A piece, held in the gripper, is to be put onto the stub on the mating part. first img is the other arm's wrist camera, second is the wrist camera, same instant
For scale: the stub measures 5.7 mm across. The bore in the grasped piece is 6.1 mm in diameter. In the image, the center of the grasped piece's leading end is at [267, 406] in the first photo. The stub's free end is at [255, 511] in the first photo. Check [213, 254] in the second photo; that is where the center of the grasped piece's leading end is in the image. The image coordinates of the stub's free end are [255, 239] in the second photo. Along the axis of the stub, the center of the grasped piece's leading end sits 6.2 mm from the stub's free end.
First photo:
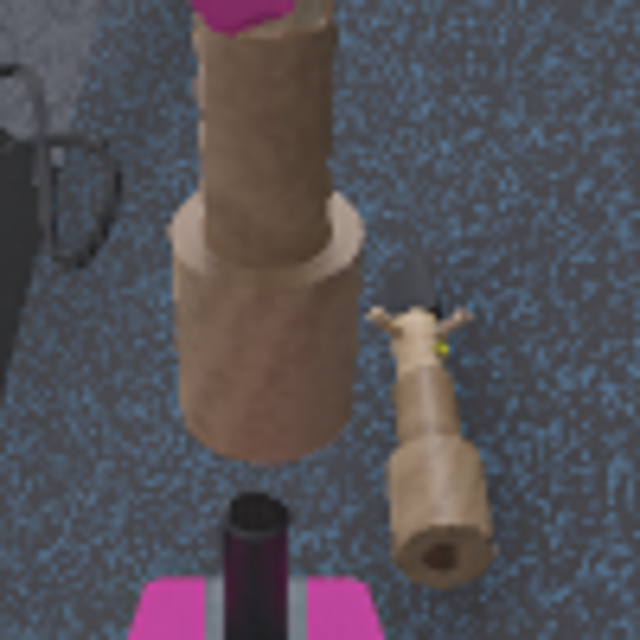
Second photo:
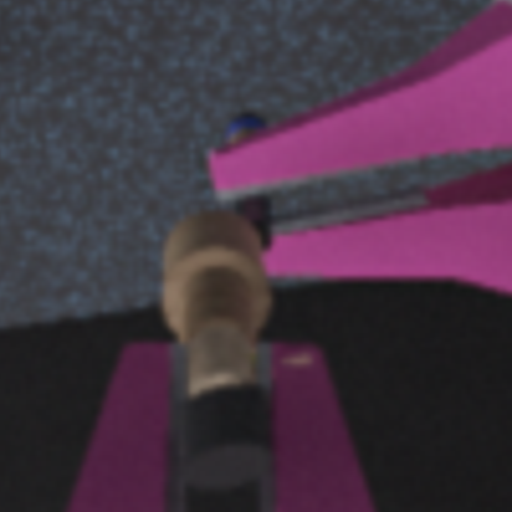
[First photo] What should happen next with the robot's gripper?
Move the piece 1.0 mm left and 6.1 mm closer to the camera. Then guide it straight on.
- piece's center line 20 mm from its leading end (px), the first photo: [266, 198]
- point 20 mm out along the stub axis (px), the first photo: [254, 314]
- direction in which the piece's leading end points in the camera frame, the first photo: [0.01, 0.66, 0.75]
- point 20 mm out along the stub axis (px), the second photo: [258, 289]
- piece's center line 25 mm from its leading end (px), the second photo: [218, 322]
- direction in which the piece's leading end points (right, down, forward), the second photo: [-0.02, -0.42, 0.91]
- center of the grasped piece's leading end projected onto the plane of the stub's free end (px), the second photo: [214, 240]
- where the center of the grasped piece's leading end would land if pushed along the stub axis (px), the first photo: [267, 461]
